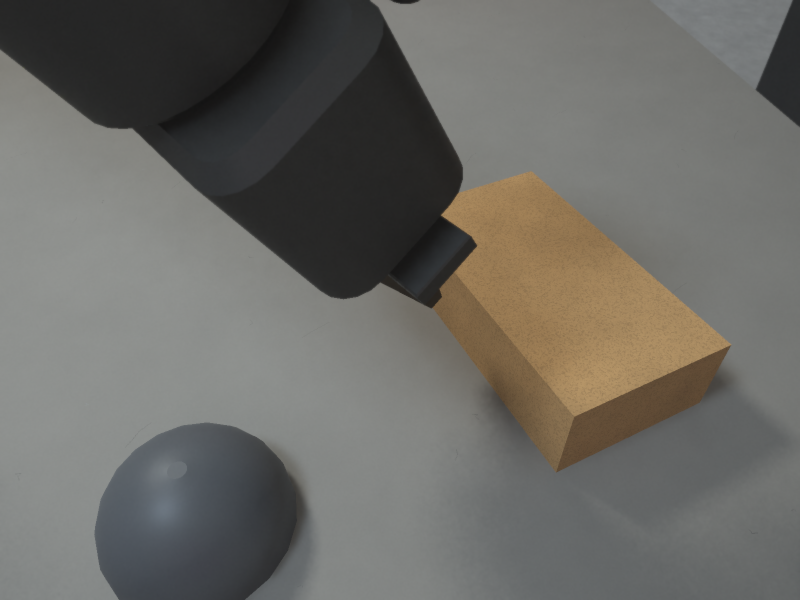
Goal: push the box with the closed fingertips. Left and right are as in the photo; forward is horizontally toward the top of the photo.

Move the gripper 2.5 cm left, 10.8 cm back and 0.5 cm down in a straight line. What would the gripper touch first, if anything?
Nothing
